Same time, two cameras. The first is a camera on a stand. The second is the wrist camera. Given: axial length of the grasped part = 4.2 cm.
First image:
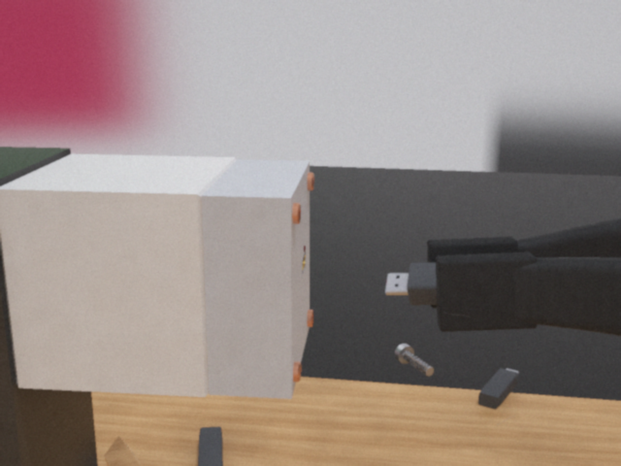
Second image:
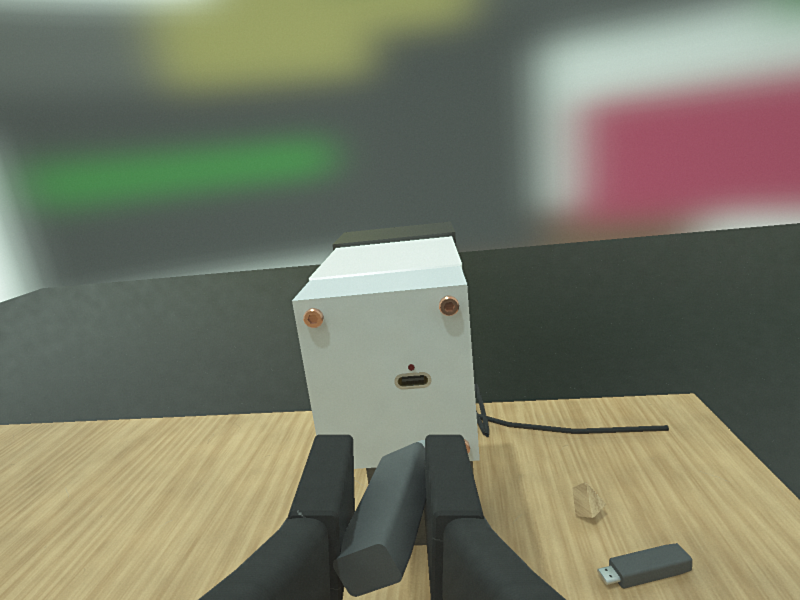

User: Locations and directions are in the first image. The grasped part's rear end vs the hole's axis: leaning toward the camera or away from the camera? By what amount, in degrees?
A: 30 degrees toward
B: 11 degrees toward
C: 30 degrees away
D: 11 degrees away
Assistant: B
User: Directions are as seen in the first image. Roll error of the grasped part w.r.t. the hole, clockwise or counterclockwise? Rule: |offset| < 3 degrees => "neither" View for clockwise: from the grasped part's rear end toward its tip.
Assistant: counterclockwise
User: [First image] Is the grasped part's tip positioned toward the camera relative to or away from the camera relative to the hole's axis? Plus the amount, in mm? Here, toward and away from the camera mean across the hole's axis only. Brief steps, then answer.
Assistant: The first image: tip at [386, 284], hole at [303, 262]
The second image: tip at [413, 448], hole at [412, 380]
Let g be the gap along the axis, d the offset away from the first image's camera, and s the offset downward in the first image
s ≈ 5.7 mm
In the first image it looks 25.4 mm out along the axis: 1.0 g + 0.1 d = 25.4
In the second image it looks 0.8 mm across the axis (right is positive): 0.98 d - 0.2 s = 0.8
Solving: g = 25.2 mm, d = 2.0 mm
Answer: away, 2.0 mm
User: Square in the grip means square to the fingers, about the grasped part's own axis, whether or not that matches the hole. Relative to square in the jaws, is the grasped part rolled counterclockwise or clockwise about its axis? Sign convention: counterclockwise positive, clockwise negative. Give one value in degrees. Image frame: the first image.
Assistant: 30
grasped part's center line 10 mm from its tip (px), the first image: [419, 283]
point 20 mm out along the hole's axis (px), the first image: [369, 264]
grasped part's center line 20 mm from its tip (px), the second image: [396, 494]
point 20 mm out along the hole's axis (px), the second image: [411, 415]
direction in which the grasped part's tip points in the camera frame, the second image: [0.21, -0.19, 0.96]
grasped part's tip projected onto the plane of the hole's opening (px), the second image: [415, 399]
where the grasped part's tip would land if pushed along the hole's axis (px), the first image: [303, 281]
